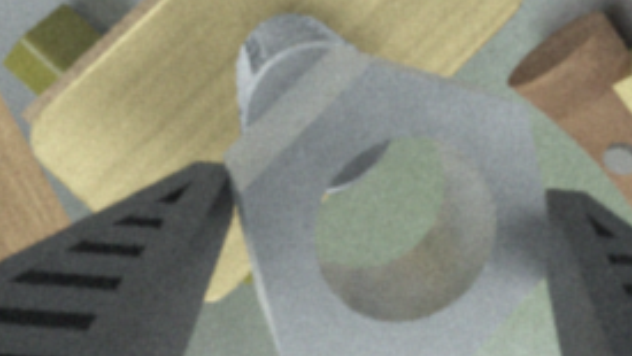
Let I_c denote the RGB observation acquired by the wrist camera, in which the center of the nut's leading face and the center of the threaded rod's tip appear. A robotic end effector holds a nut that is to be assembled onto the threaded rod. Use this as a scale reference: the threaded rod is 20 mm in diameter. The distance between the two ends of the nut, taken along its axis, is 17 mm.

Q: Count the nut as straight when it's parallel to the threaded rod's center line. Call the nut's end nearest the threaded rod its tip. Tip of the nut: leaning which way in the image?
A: Left
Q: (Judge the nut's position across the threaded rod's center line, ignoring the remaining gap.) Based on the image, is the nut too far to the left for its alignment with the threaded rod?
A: No
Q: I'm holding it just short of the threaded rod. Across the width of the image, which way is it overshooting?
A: To the right.
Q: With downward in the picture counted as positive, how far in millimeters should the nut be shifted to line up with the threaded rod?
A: -8 mm
